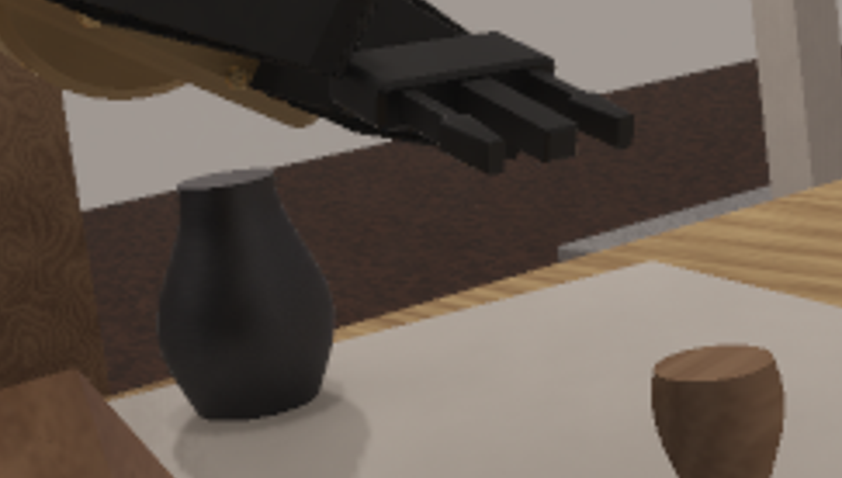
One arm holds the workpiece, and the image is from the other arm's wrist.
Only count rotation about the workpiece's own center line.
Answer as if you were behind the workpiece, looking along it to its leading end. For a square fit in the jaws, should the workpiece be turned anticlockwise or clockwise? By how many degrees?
30 degrees anticlockwise
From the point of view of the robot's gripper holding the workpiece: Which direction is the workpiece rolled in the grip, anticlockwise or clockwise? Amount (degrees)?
30 degrees clockwise
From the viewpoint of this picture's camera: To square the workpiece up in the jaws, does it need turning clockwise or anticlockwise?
Clockwise
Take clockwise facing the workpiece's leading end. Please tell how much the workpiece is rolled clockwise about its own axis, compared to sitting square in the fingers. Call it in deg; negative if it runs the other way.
-30
